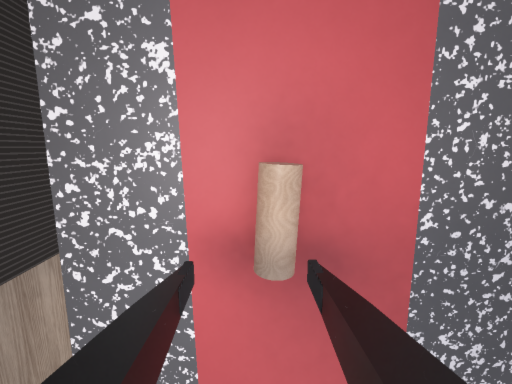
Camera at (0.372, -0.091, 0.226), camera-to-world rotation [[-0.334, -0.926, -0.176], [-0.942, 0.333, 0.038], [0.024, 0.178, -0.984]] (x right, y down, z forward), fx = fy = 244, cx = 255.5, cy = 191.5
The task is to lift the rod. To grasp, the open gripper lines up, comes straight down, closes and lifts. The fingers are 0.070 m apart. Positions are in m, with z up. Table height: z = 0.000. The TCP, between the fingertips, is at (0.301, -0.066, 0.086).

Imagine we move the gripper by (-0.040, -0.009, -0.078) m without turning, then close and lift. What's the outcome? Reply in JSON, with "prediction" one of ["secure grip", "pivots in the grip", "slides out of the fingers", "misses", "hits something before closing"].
{"prediction": "secure grip"}

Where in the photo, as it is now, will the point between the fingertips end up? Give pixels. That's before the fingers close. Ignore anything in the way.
(273, 264)
